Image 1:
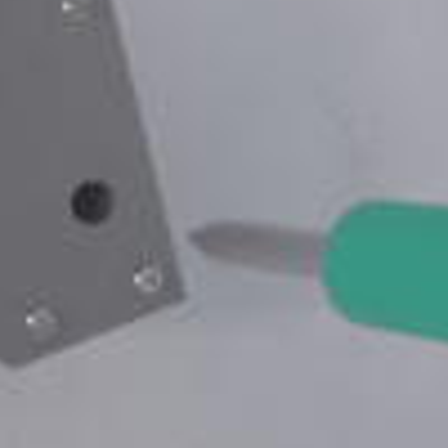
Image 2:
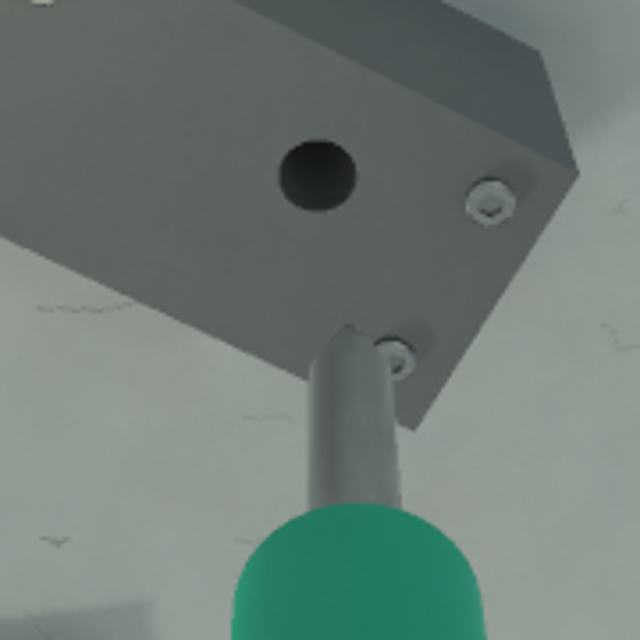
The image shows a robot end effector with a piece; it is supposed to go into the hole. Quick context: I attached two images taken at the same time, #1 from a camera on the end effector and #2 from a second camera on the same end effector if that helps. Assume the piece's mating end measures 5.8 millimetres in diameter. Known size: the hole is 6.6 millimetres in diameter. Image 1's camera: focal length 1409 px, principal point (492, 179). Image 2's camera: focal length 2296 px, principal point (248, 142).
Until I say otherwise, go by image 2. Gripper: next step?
Tilt the piece's rear end 4.2° away from the camera, pivoting on its tip. Move the piece 2 mm left. Then slide it straight in.
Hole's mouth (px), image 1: (93, 202)
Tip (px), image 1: (189, 236)
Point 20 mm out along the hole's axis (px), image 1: (155, 220)
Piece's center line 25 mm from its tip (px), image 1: (296, 252)
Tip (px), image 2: (349, 328)
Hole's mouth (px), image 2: (317, 176)
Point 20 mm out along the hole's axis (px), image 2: (323, 282)
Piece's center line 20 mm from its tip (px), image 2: (352, 451)
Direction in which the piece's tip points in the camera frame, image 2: [0.03, -0.32, 0.95]
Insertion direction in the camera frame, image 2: [0.01, -0.39, 0.92]
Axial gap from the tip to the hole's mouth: 28 mm
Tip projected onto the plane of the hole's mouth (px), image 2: (337, 175)
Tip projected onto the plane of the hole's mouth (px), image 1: (100, 210)
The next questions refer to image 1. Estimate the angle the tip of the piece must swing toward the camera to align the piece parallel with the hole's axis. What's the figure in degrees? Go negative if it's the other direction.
-0.7
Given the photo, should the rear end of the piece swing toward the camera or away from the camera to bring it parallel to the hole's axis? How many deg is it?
0.7° toward
